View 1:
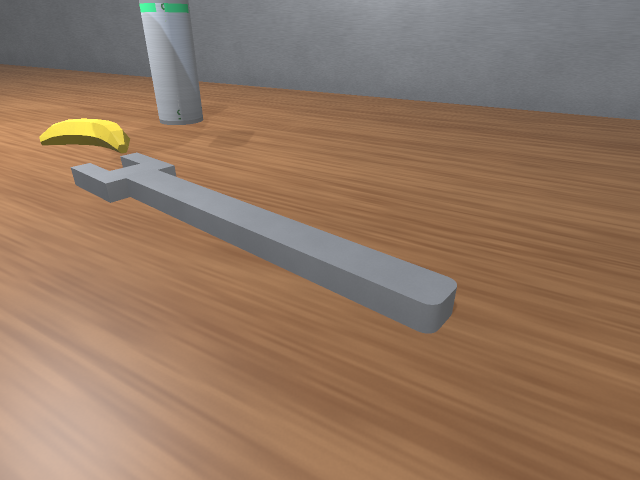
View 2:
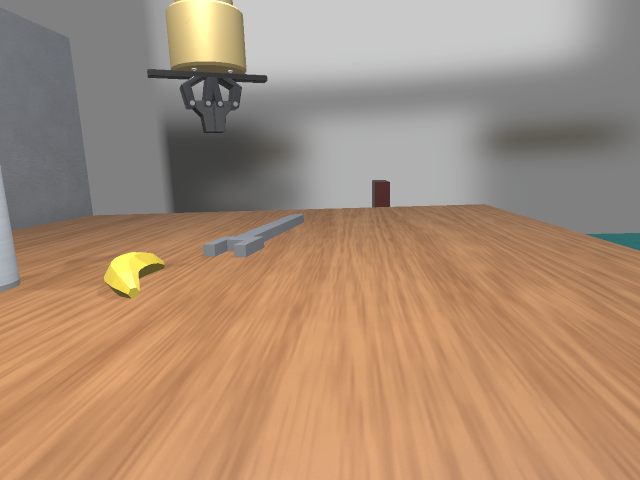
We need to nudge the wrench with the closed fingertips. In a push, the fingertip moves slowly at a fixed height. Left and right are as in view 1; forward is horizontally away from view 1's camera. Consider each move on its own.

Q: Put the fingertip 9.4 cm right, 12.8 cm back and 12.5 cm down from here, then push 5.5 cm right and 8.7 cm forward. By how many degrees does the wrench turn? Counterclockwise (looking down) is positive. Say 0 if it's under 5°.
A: -21

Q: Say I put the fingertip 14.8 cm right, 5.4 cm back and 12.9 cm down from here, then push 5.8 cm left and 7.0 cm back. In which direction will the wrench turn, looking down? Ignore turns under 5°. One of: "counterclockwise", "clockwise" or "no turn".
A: counterclockwise

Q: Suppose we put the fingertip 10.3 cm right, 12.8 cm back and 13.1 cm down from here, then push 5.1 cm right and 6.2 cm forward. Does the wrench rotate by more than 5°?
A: Yes

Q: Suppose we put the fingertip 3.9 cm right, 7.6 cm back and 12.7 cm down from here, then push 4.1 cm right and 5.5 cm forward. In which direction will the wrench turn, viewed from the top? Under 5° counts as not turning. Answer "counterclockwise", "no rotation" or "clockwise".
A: clockwise

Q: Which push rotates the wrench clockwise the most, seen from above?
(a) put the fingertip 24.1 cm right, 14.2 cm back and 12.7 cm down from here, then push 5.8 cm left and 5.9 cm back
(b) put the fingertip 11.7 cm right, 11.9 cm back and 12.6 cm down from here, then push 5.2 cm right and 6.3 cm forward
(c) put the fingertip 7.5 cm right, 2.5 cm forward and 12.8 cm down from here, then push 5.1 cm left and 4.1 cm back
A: (a)
